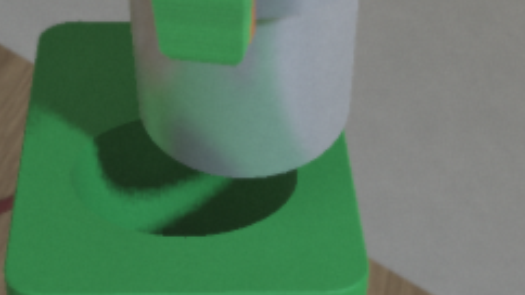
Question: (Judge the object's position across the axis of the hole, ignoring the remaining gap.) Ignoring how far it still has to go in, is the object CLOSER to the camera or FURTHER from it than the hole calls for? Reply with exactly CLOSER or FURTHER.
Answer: FURTHER
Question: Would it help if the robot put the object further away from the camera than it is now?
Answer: No
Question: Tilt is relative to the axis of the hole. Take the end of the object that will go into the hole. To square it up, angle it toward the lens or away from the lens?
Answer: Toward the lens
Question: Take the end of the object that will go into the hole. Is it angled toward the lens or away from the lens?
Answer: Away from the lens
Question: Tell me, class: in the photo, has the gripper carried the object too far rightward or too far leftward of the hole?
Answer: It has carried it too far rightward.
